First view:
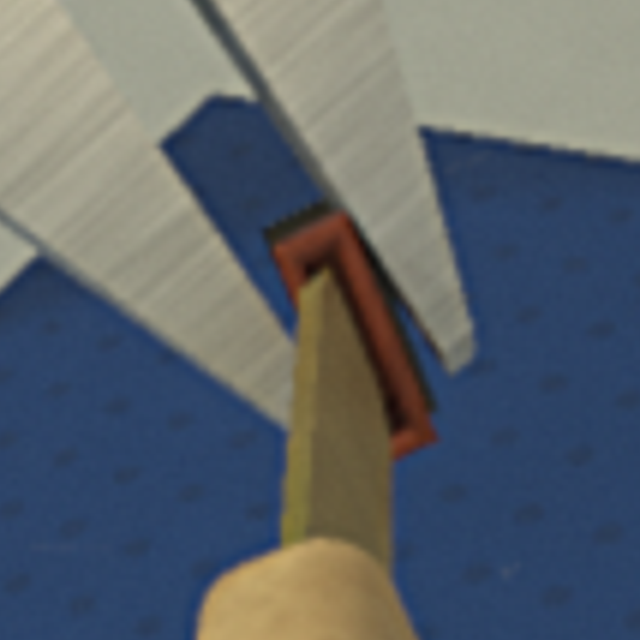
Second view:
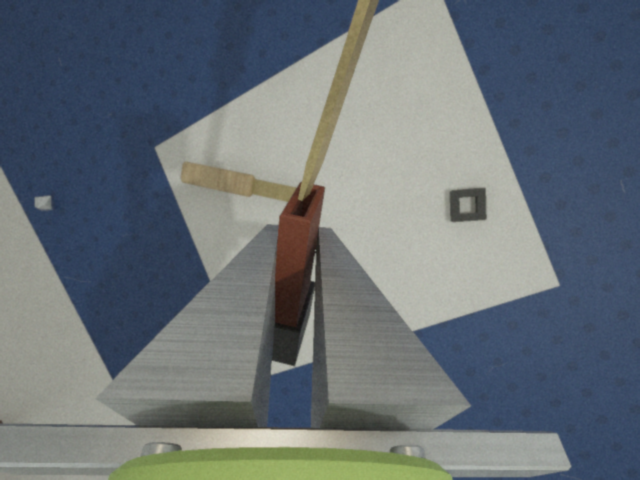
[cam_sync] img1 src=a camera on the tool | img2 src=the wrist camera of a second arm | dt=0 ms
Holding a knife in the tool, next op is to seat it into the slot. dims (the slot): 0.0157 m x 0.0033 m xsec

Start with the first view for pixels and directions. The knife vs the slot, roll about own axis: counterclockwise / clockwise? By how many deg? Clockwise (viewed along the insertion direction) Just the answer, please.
clockwise, 1°
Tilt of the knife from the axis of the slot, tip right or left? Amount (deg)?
right, 2°
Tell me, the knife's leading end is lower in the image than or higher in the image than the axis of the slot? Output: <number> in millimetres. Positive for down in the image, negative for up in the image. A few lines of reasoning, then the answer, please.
Tip at (348, 330), slot at (358, 348)
Gap along the axis ≈ 1.5 mm
Pushed straight in, it lands at (348, 328)
Its miss has a component of 20.0 px up in the image
Scale that way ≈ 12.78 px/mm
Offset = 20.0 / 12.78 = 1.6 mm
So: -1.6
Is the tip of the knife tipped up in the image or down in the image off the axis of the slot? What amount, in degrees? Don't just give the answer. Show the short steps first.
Tip at (348, 330)
30 mm back along its center line: (342, 493)
If it were straight, that would be at (353, 358)
The difference has a component of 137.0 px down in the image
At about 14.66 px/mm, that's 137.0 / 14.66 = 9.3 mm
Its back end leans asin(9.3 / 30) = 18° that way, so its tip points up in the image
So: up, 18°
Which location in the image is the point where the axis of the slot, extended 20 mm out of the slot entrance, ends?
(362, 368)
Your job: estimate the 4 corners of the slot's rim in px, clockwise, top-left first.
(302, 264), (336, 246), (411, 429), (378, 446)
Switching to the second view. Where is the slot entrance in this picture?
(304, 198)
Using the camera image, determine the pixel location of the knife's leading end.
(304, 196)
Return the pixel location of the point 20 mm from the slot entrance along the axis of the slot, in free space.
(315, 111)
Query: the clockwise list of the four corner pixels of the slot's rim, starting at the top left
(305, 184), (317, 187), (304, 215), (289, 212)
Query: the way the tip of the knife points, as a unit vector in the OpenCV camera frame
[-0.33, 0.88, 0.35]
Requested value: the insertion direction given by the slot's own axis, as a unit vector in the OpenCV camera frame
[-0.13, 0.80, 0.58]
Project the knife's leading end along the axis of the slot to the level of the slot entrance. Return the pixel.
(303, 202)
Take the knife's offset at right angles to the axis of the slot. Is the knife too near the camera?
Yes
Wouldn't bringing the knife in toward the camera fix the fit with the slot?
No
